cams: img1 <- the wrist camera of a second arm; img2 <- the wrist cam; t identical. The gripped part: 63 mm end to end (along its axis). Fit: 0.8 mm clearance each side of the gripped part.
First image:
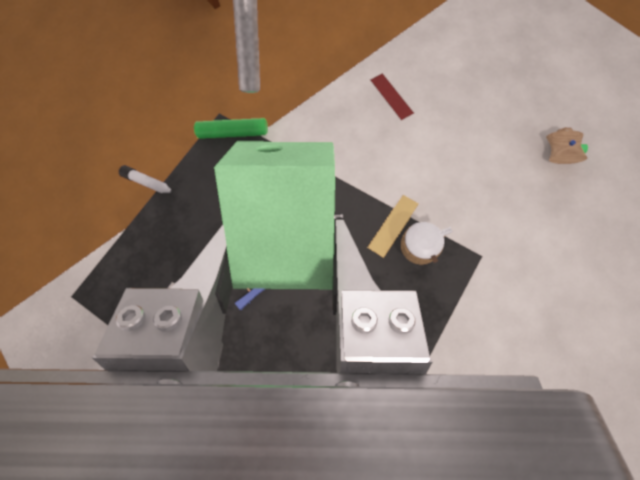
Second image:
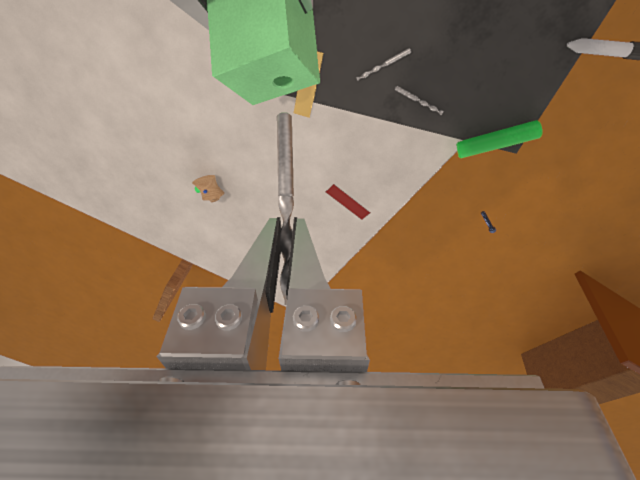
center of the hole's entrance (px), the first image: [269, 148]
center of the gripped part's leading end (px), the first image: [249, 91]
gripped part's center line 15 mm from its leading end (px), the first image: [246, 19]
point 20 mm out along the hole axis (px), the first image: [263, 71]
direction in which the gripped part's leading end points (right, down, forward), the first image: [-0.05, 0.85, 0.53]
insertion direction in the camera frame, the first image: [0.00, 0.87, 0.49]
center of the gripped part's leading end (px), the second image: [284, 115]
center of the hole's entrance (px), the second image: [283, 82]
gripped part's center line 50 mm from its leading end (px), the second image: [287, 264]
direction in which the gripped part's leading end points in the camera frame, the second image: [-0.03, -0.99, 0.13]
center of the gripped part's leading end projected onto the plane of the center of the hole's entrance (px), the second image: [280, 70]
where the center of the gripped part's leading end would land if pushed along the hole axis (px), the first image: [255, 155]
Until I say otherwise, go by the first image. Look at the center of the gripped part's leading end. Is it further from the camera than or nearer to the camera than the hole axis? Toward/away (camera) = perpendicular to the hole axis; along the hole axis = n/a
nearer
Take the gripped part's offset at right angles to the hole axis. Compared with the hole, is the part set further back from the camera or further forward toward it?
Further forward
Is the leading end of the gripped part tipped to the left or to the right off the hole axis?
left
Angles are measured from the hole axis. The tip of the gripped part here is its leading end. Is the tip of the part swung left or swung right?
It's swung left.
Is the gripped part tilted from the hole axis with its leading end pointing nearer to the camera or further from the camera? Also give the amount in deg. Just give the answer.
further, 3°
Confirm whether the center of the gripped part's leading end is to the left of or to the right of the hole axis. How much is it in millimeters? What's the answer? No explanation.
left, 3.8 mm
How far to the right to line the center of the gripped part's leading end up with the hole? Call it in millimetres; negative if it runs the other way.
3.8
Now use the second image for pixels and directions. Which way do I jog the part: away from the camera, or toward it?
away
